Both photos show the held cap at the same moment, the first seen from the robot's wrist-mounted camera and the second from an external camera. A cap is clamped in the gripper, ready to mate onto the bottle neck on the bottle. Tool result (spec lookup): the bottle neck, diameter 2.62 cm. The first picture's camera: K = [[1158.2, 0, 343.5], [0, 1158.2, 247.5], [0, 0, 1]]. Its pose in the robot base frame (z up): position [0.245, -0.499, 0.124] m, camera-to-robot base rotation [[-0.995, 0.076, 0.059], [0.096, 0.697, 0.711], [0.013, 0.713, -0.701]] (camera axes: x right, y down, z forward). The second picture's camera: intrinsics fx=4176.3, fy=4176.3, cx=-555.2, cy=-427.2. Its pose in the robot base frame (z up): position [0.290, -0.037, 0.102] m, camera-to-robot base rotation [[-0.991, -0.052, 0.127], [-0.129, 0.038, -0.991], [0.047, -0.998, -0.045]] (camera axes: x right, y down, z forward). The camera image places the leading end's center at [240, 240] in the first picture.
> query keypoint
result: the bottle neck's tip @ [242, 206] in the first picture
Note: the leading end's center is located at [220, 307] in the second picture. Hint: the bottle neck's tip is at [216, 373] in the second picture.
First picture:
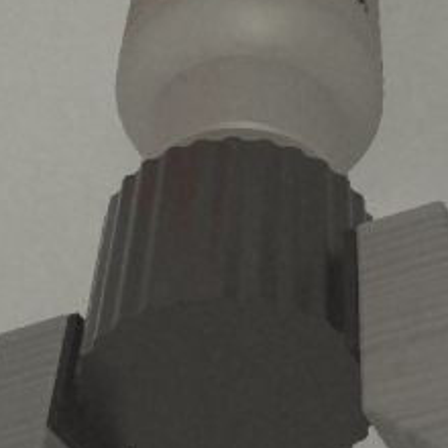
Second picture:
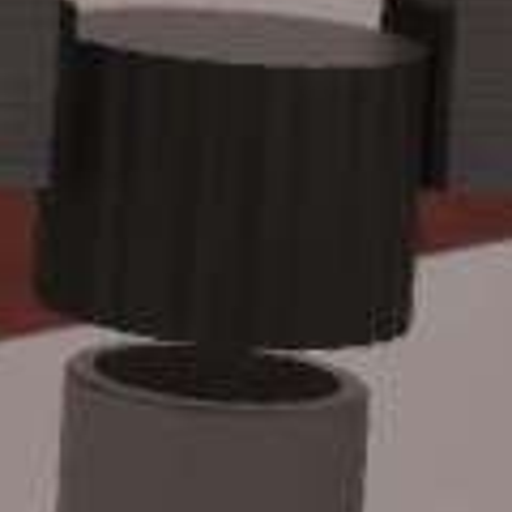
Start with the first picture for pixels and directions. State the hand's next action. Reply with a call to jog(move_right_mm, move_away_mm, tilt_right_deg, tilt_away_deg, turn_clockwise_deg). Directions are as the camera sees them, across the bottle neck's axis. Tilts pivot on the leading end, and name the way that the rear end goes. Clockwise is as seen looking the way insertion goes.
jog(0.0, -0.2, 0, 0, 0)
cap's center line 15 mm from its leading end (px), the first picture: [234, 336]
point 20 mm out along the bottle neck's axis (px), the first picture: [234, 329]
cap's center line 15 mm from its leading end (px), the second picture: [230, 136]
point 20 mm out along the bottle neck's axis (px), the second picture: [229, 145]
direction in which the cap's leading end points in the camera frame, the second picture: [-0.05, 1.00, 0.04]
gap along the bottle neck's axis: 5.8 mm
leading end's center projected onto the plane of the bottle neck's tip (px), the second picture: [216, 374]
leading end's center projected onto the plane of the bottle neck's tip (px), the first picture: [242, 207]
